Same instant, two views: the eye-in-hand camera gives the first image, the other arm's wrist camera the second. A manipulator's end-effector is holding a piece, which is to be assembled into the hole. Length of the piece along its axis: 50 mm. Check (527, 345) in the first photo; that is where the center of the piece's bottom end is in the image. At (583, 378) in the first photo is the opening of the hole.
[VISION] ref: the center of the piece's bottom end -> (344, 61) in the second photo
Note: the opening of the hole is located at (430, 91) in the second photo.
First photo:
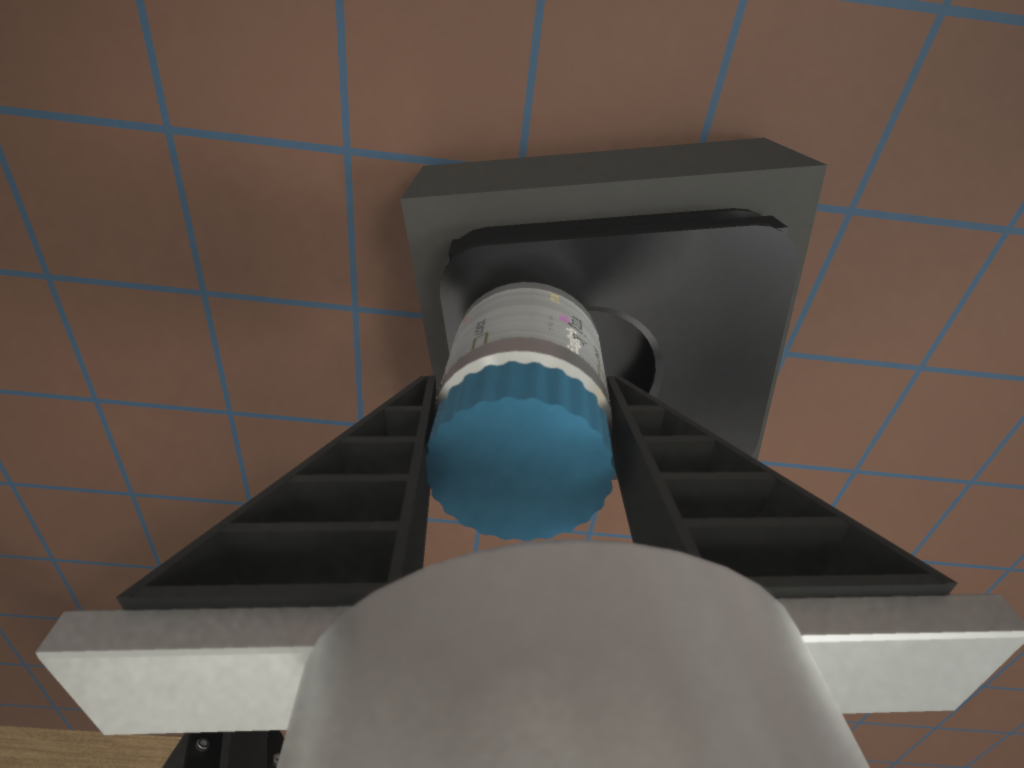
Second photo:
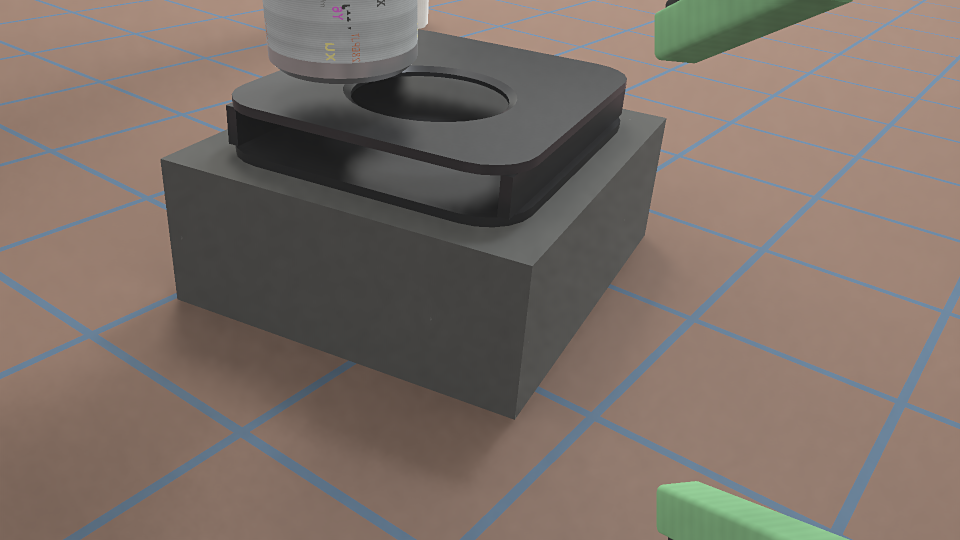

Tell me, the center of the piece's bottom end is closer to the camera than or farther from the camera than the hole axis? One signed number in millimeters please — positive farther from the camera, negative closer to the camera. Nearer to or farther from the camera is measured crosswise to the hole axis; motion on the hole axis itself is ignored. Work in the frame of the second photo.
-5.0

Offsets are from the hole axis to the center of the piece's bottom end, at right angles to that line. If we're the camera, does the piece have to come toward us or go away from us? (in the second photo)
away from us

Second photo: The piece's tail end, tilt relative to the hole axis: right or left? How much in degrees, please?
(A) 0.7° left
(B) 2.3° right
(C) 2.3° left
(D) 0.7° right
C

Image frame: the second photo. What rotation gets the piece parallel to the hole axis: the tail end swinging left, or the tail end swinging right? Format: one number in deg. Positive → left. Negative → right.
-2.3

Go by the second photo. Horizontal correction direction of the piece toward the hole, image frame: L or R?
R

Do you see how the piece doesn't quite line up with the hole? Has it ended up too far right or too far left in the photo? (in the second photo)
It's ended up too far left.

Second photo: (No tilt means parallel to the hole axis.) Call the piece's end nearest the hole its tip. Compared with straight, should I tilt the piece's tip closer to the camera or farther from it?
Closer to the camera.

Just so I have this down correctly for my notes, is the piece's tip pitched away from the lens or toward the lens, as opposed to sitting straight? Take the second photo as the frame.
Away

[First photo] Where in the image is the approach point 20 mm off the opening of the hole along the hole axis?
(591, 419)

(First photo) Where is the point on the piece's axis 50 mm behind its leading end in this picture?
(518, 475)

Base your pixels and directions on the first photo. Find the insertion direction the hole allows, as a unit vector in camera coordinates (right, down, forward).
[0.01, -0.55, 0.83]

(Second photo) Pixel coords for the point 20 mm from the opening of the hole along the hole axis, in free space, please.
(434, 15)

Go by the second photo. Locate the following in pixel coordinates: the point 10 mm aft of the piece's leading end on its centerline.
(342, 22)

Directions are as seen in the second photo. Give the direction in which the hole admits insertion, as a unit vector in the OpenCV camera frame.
[-0.07, 0.87, 0.49]

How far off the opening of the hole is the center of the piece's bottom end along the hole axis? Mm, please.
8.6 mm

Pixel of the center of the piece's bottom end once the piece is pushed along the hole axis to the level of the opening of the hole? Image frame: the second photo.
(344, 94)

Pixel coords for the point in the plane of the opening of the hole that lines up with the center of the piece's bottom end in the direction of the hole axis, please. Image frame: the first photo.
(526, 330)
